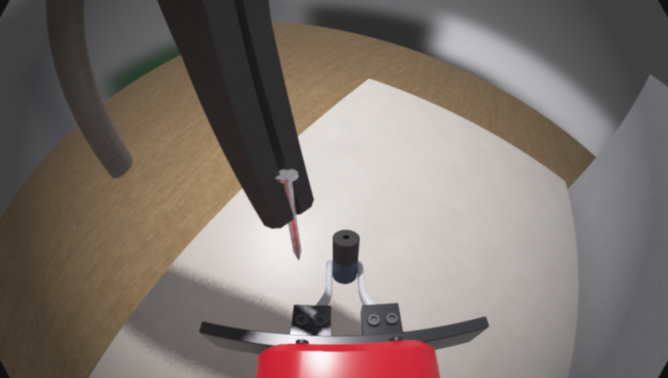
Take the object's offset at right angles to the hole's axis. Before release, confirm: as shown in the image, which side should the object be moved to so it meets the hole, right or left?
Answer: Right
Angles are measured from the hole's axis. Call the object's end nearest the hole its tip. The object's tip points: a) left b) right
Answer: b
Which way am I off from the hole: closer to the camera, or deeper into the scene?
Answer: Closer to the camera.
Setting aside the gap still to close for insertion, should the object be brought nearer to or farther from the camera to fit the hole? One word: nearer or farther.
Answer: farther
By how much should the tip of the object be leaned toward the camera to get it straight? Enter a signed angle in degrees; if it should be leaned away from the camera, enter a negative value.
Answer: 3°
